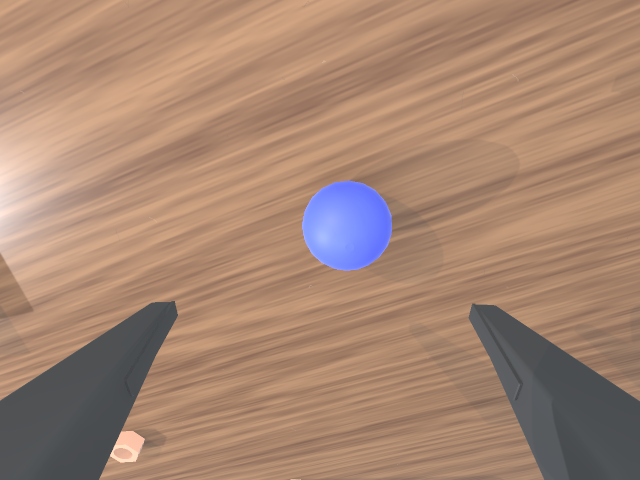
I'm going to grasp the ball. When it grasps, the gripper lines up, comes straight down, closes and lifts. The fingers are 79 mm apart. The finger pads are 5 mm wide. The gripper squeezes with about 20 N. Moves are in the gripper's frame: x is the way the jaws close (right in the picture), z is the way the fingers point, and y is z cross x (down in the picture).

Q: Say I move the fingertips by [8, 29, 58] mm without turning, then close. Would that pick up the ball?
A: No.

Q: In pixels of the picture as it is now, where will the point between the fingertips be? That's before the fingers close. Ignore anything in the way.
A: [341, 277]
